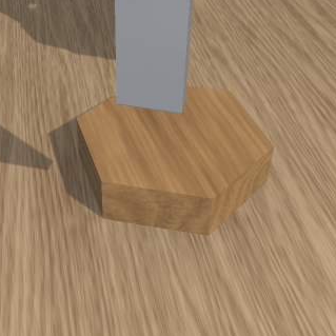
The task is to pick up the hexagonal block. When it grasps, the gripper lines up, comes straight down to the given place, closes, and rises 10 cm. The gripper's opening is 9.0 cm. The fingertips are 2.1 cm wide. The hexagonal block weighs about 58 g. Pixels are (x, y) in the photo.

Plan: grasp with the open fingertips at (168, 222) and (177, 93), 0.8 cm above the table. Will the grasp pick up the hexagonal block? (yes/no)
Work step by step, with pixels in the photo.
Way in: clear.
The fingers overlap it by 1.2 cm from their tips.
Width at the pads: 7.6 cm
Once gripped, the pads press on it about 5° from head-on.
Weight: about 58 g
Center of mass: (172, 150), 0.1 cm horizontally from the middle of where it's gripped
The pads can hold that.
Answer: yes
